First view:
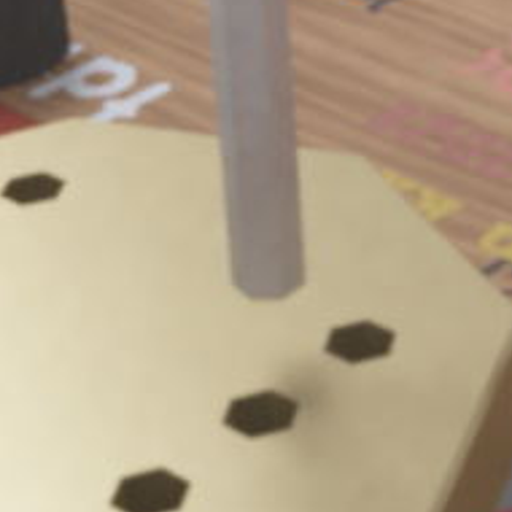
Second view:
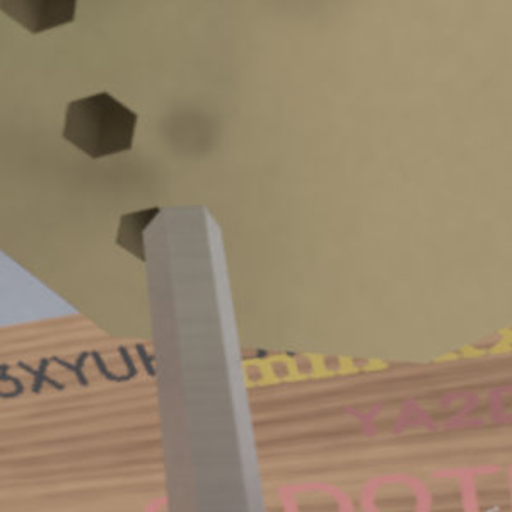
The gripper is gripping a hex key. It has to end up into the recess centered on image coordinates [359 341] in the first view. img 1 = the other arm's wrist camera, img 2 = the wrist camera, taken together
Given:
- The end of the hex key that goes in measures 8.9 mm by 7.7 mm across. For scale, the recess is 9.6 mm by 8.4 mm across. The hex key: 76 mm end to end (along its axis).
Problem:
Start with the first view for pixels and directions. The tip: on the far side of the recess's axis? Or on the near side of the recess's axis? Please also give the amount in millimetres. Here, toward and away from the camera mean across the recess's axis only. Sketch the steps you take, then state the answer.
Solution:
The first view: tip at (269, 288), recess at (359, 341)
The second view: tip at (181, 227), recess at (150, 234)
Let g be the gap along the axis, d the offset away from the first view's camera, and s the offset to the right in the first view
s ≈ -10.3 mm
In the first view it looks 7.1 mm out along the axis: 0.81 g + 0.59 d + 0.02 s = 7.1
In the second view it looks 3.5 mm across the axis (right is positive): 0.93 d - 0.36 s = 3.5
Solving: g = 9.2 mm, d = -0.2 mm
Answer: 0.2 mm to the near side
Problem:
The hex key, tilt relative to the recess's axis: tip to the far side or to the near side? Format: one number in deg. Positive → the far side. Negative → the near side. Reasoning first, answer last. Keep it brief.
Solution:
If it were straight, the hex key would be seen about 56° from end-on
It's seen about 65° from end-on
Its tail end leans 65 - 56 = 9° to the far side, so its tip points to the near side
Answer: -9
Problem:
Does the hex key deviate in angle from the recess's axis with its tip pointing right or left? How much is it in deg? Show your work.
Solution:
Tip at (269, 288)
30 mm back along its center line: (250, 45)
If it were straight, that would be at (247, 63)
The difference has a component of 3.7 px right
At about 9.09 px/mm, that's 3.7 / 9.09 = 0.4 mm
Its tail end leans asin(0.4 / 30) = 1° that way, so its tip points left
Answer: 1 deg left
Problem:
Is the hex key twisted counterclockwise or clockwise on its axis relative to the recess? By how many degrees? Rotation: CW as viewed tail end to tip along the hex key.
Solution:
22 deg clockwise
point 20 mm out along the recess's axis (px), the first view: (350, 202)
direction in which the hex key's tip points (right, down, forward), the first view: [0.02, 0.90, 0.43]
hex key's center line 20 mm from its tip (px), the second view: (198, 366)
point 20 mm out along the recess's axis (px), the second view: (137, 349)
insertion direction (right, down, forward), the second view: [0.13, -0.73, 0.67]
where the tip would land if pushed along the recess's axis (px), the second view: (185, 177)
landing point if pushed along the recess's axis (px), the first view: (275, 349)
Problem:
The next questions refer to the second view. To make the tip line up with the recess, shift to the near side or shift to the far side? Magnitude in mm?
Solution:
9.6 mm to the far side
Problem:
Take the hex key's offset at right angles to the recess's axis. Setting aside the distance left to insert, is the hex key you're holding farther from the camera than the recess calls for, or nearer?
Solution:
Nearer
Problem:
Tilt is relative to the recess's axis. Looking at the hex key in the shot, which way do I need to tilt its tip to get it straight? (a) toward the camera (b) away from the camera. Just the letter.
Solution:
b
